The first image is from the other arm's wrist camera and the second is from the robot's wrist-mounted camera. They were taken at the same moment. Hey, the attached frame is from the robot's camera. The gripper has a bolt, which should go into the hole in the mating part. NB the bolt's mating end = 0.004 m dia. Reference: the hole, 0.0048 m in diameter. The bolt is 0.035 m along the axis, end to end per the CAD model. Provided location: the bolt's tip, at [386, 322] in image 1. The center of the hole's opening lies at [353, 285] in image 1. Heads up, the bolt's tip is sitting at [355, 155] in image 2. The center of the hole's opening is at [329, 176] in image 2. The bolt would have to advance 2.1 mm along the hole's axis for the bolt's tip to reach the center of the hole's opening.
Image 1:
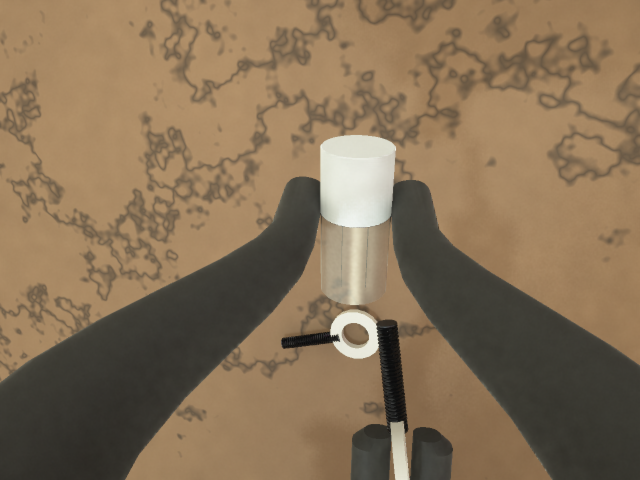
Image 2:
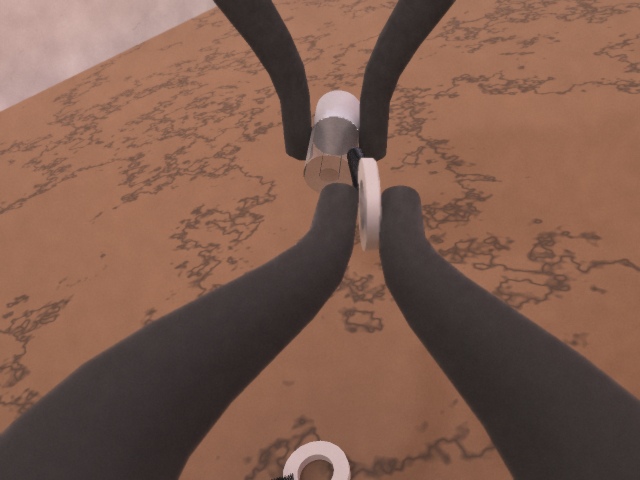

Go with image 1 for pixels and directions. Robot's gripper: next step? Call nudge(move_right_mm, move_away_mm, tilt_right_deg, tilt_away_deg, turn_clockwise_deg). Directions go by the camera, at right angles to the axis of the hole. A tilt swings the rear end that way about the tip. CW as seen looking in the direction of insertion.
nudge(-6.5, 8.2, -9, 18, 0)
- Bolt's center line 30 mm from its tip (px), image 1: [402, 474]
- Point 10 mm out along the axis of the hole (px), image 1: [351, 327]
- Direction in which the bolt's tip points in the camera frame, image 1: [-0.12, -0.98, -0.16]
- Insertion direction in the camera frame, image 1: [0.00, -0.88, -0.47]
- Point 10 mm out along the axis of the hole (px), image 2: [325, 204]
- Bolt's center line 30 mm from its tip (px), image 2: [370, 213]
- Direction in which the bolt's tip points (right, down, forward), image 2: [-0.03, -0.48, 0.88]
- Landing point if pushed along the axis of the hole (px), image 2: [355, 149]
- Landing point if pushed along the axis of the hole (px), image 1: [387, 313]
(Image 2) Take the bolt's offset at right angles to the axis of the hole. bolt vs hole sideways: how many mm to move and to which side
5 mm, left
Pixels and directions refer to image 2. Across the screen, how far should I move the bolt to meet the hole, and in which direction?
5 mm to the left
